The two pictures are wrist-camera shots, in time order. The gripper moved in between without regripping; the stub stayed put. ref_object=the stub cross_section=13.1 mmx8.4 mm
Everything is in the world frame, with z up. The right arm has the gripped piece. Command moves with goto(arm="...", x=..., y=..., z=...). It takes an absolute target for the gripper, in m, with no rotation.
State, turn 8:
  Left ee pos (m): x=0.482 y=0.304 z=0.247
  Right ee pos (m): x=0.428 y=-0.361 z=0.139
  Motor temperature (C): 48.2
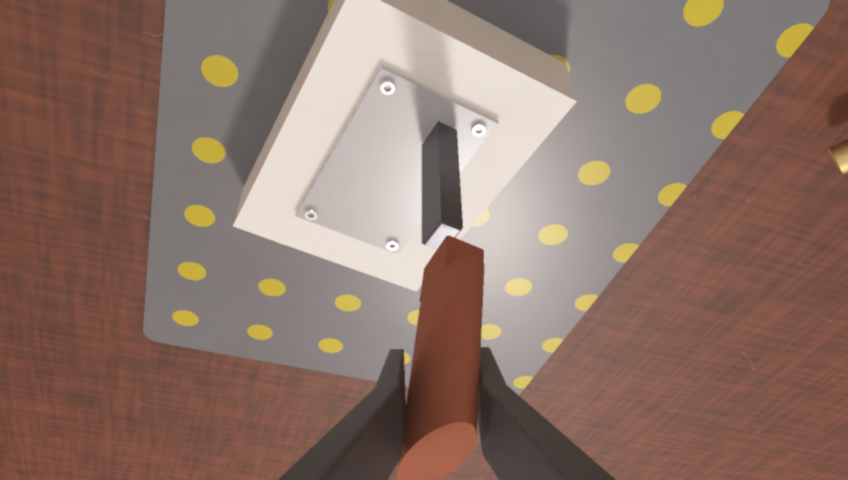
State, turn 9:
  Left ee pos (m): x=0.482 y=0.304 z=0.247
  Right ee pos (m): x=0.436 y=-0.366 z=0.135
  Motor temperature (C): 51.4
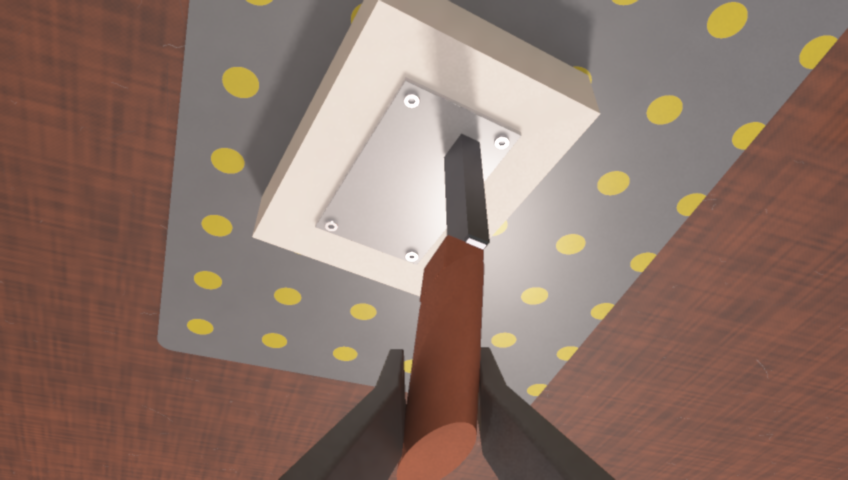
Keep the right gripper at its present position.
goto(arm="right", x=0.436, y=-0.366, z=0.135)
